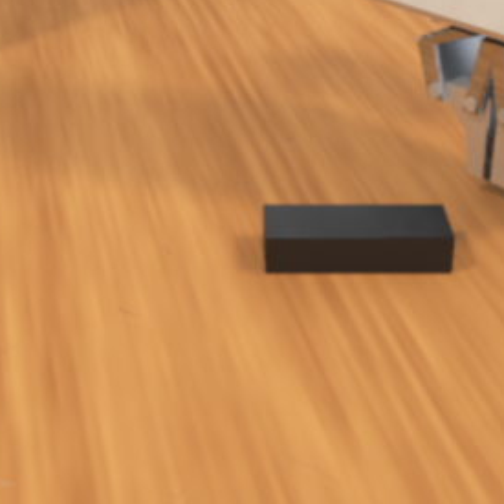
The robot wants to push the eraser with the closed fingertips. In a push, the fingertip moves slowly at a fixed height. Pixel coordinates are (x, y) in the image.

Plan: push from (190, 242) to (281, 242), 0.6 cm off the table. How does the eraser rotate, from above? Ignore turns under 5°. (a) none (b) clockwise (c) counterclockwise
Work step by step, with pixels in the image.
In the image, it goes mostly right.
The center of mass is at (355, 238).
The push's line passes through the center of mass.
Pushing right, through the center of mass, slides it with almost no turn.
Answer: a
